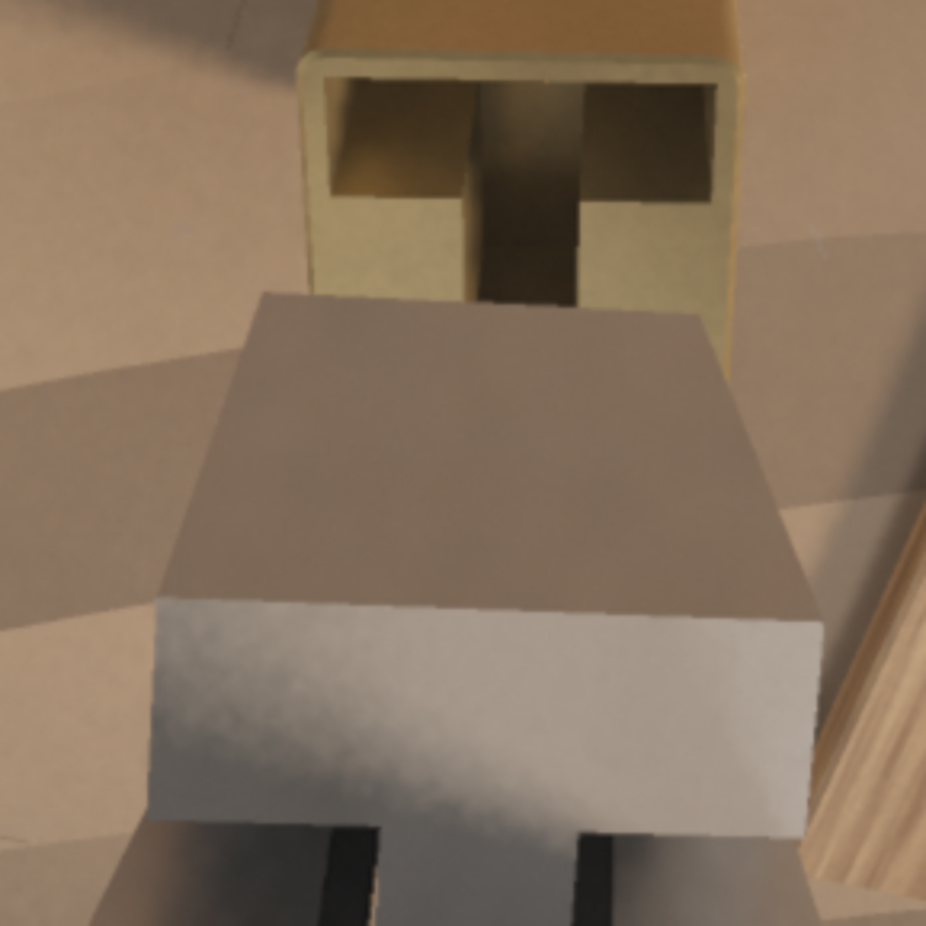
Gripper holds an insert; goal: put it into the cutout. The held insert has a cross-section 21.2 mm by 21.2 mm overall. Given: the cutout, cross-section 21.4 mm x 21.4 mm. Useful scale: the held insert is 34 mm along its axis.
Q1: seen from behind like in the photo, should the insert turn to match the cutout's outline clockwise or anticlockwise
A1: anticlockwise

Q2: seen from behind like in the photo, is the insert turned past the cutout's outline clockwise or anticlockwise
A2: clockwise

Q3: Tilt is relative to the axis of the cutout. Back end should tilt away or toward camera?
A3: away

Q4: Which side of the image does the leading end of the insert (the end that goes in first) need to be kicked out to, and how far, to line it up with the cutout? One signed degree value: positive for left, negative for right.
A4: -3°

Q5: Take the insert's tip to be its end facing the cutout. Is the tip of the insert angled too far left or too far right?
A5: Too far left

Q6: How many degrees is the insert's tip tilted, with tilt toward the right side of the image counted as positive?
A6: -3°

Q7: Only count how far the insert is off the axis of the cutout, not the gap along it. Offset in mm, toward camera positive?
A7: -3.3 mm

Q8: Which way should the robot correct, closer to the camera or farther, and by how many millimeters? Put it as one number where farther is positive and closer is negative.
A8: -3.3 mm

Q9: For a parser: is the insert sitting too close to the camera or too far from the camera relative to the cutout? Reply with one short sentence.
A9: It is too far from the camera.

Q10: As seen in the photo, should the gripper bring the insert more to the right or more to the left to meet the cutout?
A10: It should bring it more to the right.

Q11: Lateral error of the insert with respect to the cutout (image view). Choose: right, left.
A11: Left
